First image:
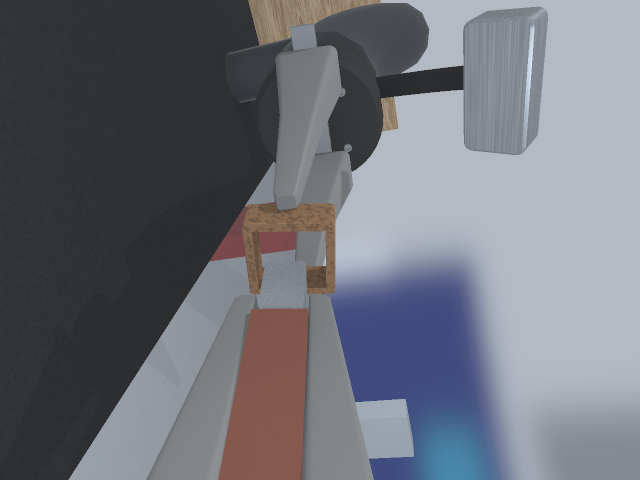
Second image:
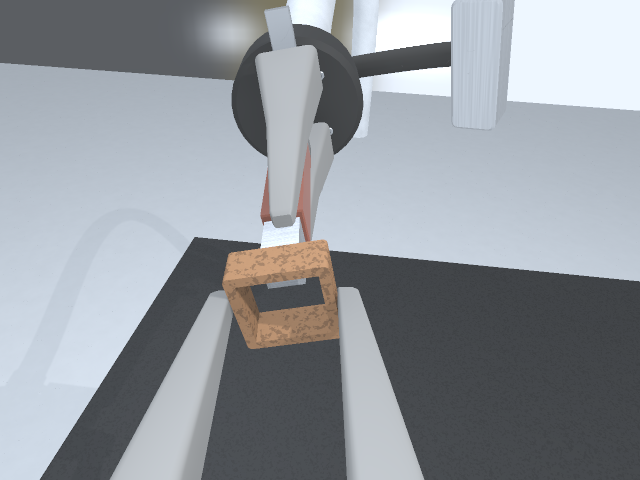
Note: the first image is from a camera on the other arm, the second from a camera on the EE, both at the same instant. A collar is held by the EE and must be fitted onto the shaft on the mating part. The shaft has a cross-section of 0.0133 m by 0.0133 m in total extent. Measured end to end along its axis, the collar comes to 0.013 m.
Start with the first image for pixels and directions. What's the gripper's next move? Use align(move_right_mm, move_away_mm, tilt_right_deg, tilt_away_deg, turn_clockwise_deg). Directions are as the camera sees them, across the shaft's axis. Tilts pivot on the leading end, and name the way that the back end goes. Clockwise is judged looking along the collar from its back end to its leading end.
align(-0.7, 2.1, 0, 0, 0)
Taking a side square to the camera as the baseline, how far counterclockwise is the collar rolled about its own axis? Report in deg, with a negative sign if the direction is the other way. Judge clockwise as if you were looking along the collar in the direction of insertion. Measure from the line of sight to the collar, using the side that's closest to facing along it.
-7.3
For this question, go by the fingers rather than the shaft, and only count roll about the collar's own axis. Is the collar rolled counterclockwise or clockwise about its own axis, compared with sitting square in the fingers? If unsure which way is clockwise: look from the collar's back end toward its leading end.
counterclockwise
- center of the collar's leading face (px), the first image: [290, 261]
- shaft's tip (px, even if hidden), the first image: [287, 273]
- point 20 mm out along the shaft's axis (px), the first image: [290, 240]
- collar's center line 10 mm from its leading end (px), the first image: [292, 244]
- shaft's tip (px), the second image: [282, 276]
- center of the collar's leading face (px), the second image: [287, 282]
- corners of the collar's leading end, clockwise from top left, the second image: [226, 252], [326, 238], [340, 308], [252, 320]
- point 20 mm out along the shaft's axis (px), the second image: [279, 321]
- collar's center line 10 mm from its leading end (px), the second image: [285, 304]
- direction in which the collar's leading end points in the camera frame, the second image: [-0.02, -0.61, 0.79]
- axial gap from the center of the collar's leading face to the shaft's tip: 4.3 mm
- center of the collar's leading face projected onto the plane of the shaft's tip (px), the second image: [287, 273]
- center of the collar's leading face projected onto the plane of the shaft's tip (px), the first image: [289, 268]
